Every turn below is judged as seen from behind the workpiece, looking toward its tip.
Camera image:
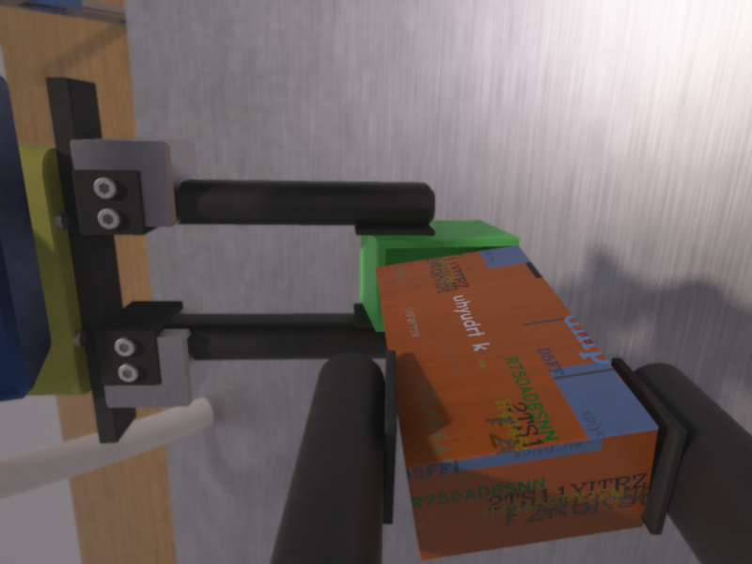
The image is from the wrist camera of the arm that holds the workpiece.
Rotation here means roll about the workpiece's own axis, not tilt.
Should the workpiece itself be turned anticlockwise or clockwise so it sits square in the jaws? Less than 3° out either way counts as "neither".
Clockwise

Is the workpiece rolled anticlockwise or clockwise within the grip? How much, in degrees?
9° anticlockwise
